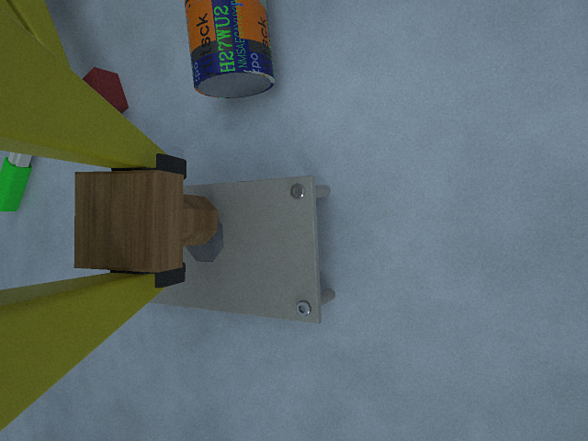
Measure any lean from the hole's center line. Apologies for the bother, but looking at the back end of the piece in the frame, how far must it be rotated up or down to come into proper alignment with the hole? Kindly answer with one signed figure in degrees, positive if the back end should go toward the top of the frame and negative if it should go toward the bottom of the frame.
-2.3°
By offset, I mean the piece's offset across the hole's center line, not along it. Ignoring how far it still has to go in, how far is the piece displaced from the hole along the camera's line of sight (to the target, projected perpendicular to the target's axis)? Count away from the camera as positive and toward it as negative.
-3.8 mm
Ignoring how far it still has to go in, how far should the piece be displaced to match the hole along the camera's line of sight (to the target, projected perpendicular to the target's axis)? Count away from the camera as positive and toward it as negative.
+3.8 mm
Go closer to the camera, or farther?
Farther.
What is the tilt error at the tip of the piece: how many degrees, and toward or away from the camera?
14.5° away from the camera
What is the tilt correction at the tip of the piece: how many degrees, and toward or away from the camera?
14.5° toward the camera
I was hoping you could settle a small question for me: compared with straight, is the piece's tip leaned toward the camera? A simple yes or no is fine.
No
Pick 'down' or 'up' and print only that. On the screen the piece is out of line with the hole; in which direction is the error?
up
